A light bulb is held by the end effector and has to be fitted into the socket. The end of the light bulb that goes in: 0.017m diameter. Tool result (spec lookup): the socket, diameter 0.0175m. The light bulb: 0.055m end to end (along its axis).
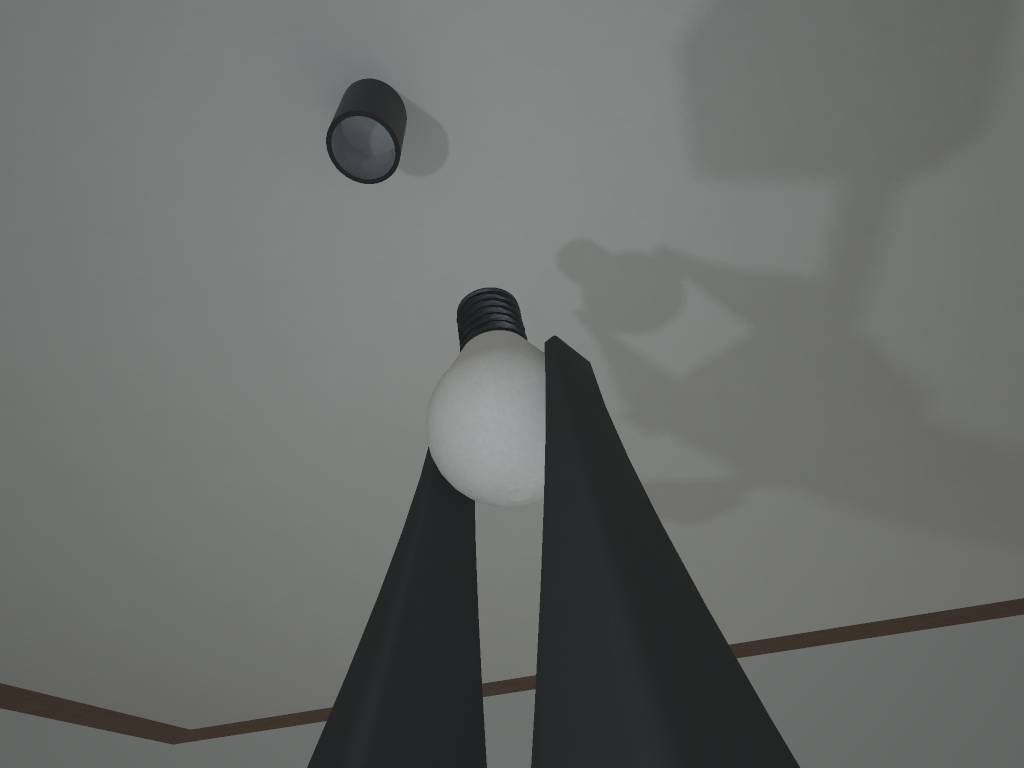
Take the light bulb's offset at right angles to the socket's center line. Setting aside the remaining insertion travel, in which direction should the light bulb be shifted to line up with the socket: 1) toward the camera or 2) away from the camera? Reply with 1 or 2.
1

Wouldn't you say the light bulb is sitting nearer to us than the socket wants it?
No

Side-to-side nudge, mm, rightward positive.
-36.9 mm

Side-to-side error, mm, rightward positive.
36.9 mm

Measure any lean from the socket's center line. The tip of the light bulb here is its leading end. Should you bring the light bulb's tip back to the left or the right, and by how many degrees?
The right, 4°

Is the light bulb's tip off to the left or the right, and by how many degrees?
The left, 4°

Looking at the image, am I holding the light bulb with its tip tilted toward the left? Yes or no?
Yes
